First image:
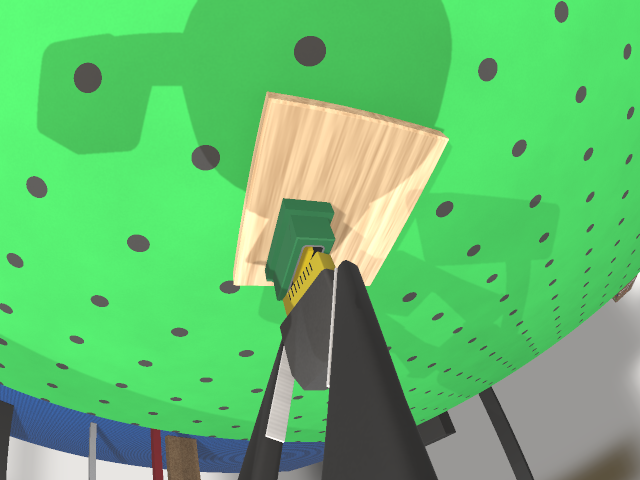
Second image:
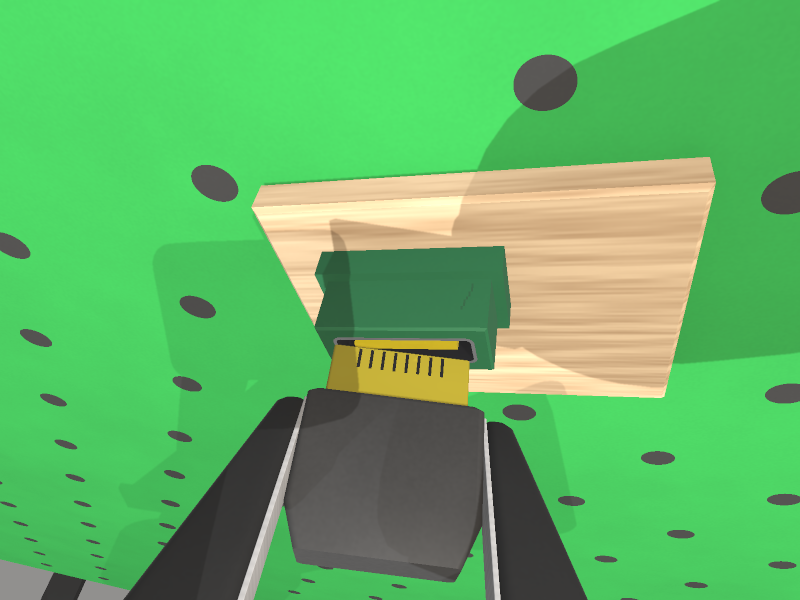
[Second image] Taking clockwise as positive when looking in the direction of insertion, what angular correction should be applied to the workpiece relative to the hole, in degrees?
-16°
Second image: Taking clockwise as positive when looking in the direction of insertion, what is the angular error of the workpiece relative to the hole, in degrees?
16°
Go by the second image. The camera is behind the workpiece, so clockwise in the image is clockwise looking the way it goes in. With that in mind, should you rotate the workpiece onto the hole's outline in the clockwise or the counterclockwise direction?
Rotate it in the counterclockwise direction.
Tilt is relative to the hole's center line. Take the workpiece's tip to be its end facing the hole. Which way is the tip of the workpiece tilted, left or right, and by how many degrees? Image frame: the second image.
Left, 3 degrees
